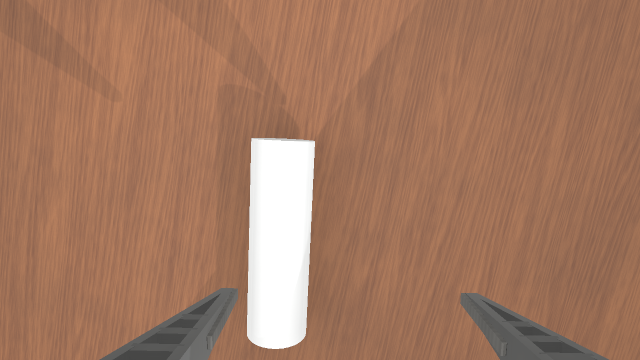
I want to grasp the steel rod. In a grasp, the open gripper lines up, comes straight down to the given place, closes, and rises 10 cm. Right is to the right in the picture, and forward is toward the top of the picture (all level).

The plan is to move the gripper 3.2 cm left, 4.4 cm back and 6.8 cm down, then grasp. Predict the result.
It swings in the fingers, since they grip too far from its center of mass.
